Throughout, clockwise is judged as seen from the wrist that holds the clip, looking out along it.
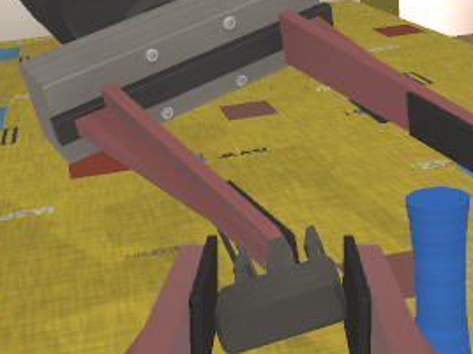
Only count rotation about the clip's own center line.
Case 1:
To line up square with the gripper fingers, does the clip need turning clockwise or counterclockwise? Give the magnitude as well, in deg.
Clockwise, 18°
